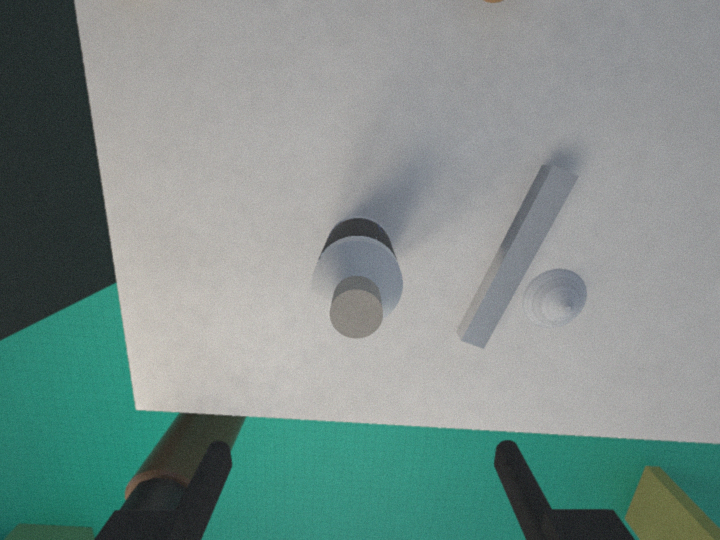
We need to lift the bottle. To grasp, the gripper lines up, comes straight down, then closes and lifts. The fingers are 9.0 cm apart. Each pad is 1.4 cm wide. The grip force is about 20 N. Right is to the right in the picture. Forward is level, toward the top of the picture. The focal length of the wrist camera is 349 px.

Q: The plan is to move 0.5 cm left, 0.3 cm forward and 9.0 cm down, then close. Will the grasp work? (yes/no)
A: no

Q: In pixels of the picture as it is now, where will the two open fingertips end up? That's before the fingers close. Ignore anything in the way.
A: [276, 327] and [429, 326]

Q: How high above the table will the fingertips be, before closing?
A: 12.9 cm

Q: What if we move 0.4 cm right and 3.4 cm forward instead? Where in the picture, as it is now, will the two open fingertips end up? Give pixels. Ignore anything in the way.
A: [233, 369] and [518, 368]
